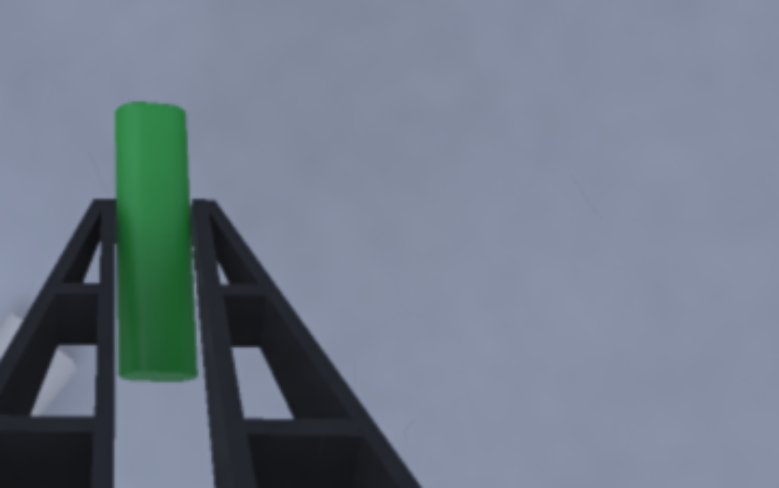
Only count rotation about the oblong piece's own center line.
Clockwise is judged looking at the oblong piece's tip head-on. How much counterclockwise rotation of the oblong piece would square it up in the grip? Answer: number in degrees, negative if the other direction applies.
-13
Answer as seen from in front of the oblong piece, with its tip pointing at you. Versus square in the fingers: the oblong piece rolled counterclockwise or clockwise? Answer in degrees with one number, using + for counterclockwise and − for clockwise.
13
